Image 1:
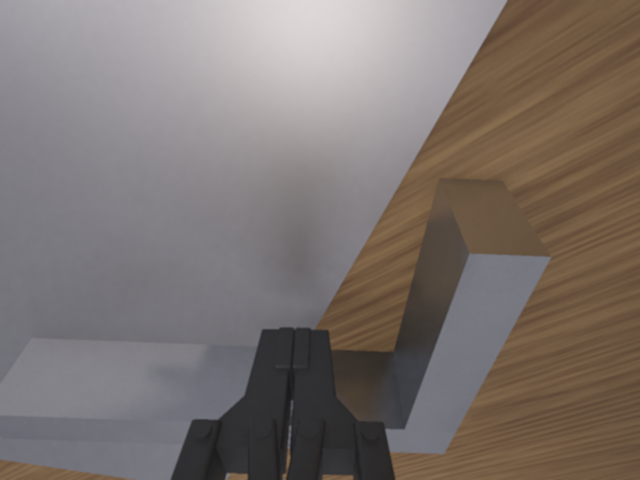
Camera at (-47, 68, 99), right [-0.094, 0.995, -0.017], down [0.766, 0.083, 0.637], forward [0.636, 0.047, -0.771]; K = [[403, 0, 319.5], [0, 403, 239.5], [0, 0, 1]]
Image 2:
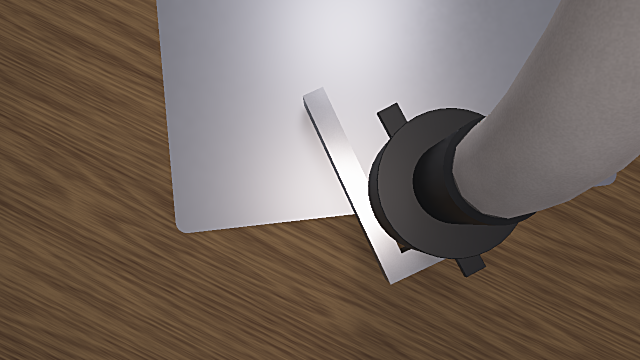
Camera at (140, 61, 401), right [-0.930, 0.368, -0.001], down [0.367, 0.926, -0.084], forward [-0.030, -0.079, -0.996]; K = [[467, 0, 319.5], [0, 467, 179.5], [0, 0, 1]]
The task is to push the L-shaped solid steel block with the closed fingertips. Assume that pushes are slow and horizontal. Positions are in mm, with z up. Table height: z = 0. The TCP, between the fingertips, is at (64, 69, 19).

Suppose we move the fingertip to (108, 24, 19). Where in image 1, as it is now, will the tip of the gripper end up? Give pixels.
(173, 403)

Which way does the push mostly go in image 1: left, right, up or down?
left

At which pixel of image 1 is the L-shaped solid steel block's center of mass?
(292, 372)

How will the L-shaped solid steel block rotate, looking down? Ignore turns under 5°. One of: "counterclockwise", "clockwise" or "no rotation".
counterclockwise
